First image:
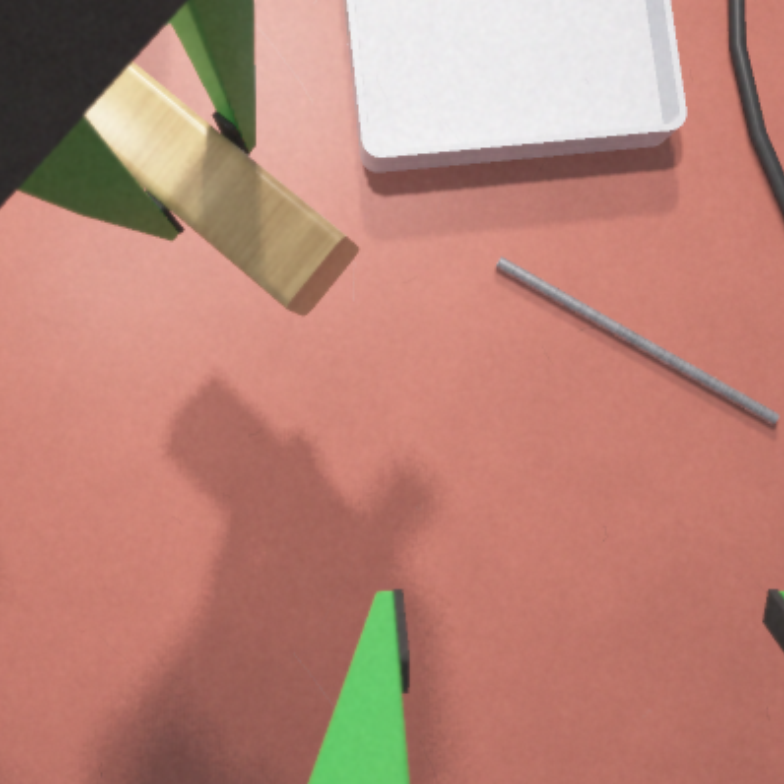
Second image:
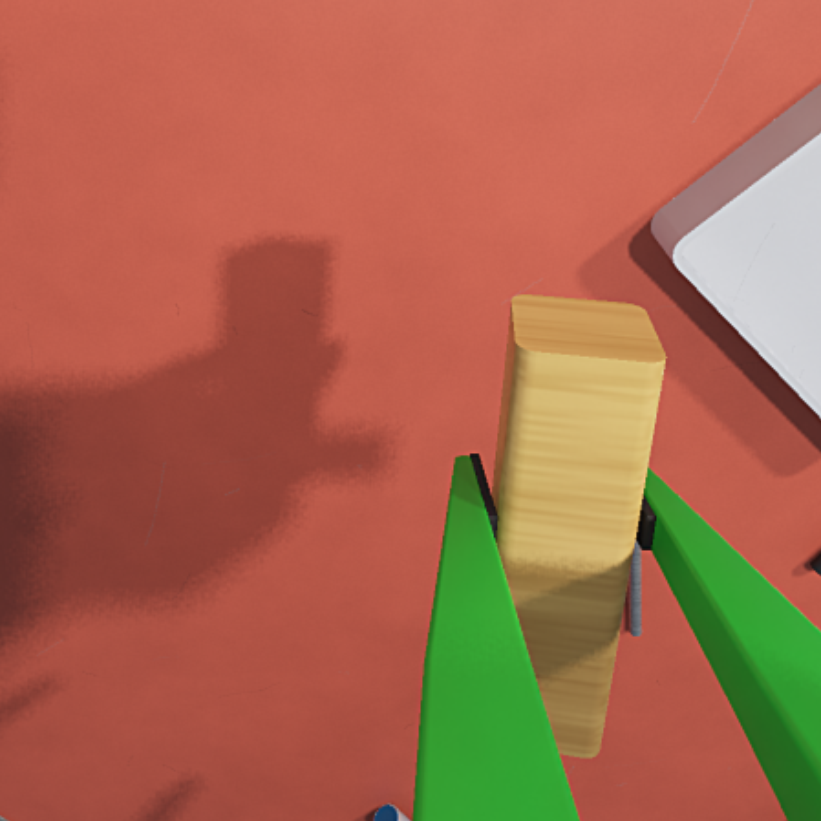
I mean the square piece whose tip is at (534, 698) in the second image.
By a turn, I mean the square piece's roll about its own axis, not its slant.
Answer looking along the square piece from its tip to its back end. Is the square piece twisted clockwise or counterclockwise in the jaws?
counterclockwise

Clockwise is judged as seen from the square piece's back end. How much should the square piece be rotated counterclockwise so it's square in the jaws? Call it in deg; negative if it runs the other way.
10

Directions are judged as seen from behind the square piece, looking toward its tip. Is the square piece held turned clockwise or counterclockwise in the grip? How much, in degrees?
clockwise, 10°
